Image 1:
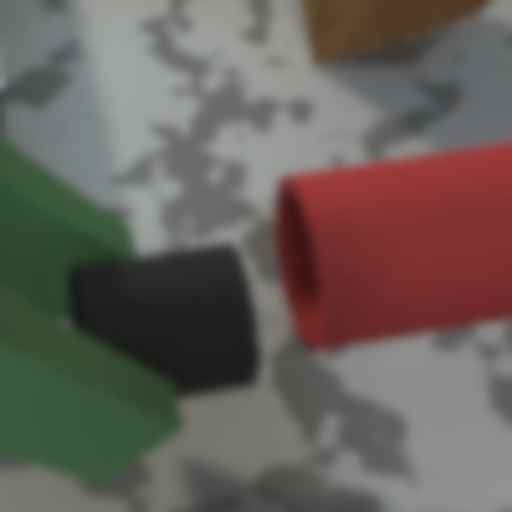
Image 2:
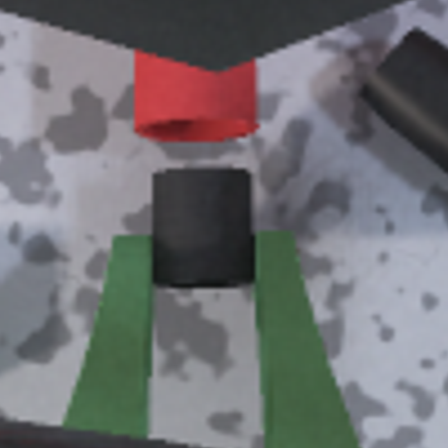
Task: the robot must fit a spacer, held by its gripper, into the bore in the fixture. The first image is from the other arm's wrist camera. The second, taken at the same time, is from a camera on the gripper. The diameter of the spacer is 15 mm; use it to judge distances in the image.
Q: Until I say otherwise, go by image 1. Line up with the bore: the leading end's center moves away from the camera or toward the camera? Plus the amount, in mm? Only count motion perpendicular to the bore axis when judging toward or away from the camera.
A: Toward, 4.5 mm
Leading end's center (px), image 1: (240, 314)
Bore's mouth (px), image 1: (298, 263)
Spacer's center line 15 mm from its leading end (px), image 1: (97, 337)
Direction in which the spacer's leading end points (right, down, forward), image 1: [0.97, -0.14, 0.17]
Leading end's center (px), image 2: (201, 175)
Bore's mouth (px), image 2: (196, 130)
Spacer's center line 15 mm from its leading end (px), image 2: (203, 273)
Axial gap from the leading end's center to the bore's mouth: 5.7 mm
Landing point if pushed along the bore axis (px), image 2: (201, 138)
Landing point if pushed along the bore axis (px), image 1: (294, 305)
